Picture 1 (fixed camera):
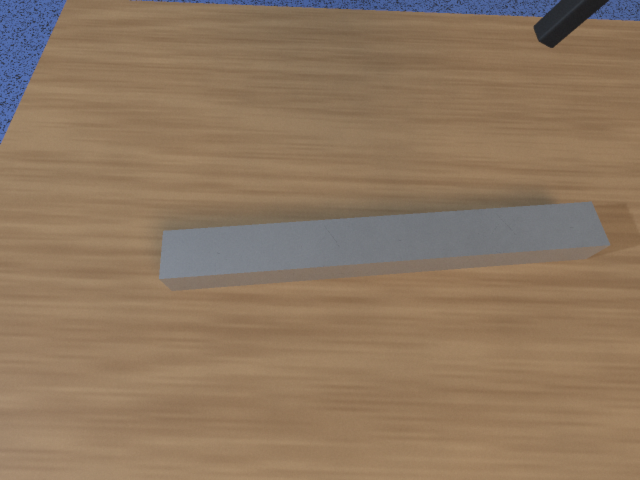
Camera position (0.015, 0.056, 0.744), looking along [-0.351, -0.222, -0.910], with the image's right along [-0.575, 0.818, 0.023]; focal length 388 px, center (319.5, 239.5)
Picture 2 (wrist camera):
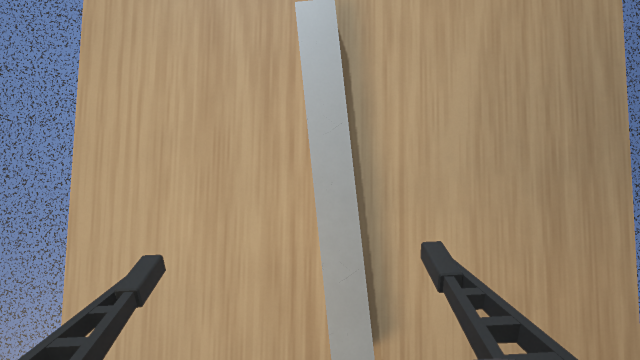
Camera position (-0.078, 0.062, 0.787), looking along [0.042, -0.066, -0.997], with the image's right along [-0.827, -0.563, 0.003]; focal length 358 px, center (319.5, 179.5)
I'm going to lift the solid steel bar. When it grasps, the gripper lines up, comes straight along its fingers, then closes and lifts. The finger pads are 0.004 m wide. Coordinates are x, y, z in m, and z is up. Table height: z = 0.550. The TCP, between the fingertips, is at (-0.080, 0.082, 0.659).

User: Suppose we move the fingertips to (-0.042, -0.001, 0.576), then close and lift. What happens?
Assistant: The fingers miss it, and close on air.

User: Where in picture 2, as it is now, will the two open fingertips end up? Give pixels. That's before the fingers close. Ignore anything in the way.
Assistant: (253, 90) and (403, 83)

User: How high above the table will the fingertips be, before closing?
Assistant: 0.026 m
